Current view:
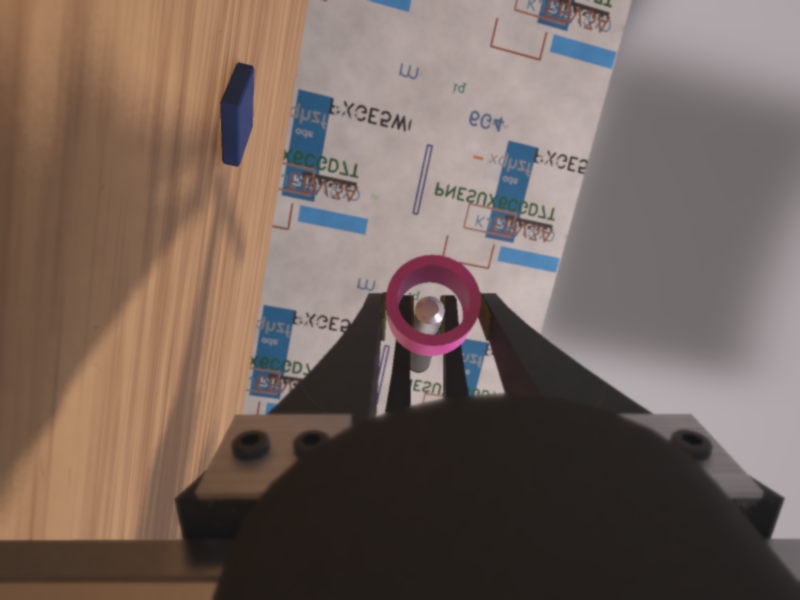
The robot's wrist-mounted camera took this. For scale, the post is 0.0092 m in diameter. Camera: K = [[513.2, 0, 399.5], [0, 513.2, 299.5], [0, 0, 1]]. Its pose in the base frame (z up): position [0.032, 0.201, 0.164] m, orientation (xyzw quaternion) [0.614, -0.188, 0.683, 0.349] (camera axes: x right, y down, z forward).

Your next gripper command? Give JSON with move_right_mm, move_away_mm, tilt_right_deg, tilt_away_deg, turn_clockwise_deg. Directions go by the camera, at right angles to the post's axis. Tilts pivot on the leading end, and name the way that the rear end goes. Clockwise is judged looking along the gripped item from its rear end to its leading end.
{"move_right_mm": -0.4, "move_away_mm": 2.1, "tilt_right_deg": 0, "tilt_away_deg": 0, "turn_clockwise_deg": 0}

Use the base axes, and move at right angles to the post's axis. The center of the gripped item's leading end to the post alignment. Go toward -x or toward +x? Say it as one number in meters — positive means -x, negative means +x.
-0.0019

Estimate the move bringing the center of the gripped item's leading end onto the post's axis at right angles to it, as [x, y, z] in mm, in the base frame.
[1.9, 1.1, -0.1]

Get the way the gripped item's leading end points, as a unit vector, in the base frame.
[0.48, -0.85, 0.21]
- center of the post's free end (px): (429, 308)
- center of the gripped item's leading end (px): (430, 313)
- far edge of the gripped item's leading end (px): (439, 274)
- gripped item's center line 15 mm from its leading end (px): (433, 299)
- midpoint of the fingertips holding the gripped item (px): (431, 302)
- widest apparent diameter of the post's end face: 18 px
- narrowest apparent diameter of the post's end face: 17 px
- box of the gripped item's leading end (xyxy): [387, 273, 472, 355]
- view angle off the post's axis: 16°
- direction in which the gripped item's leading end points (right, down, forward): [0.00, 0.28, 0.96]
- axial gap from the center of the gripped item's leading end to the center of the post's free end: 0.0024 m
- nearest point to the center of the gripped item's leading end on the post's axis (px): (430, 306)
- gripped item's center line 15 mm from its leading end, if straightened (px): (433, 299)
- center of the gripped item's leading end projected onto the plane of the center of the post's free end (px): (429, 315)
